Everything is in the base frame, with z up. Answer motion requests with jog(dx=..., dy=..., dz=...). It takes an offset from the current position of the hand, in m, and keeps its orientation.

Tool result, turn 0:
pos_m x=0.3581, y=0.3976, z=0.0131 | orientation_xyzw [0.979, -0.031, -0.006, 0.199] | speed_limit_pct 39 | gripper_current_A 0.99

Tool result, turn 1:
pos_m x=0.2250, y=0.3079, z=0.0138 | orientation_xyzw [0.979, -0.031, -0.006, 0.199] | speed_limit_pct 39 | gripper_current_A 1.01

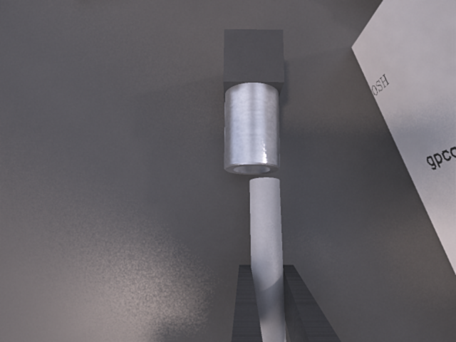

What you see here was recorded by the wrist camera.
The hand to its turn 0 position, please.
jog(dx=0.1331, dy=0.0897, dz=-0.0007)
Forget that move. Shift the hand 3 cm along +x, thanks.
jog(dx=0.0300, dy=0.0000, dz=0.0000)
